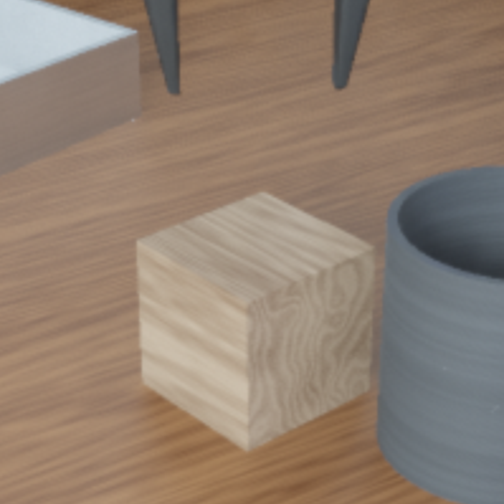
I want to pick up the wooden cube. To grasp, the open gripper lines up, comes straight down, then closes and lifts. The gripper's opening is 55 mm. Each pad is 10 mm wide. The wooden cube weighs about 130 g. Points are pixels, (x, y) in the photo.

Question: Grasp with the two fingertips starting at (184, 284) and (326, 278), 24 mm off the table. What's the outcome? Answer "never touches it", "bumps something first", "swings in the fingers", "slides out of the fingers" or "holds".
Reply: slides out of the fingers
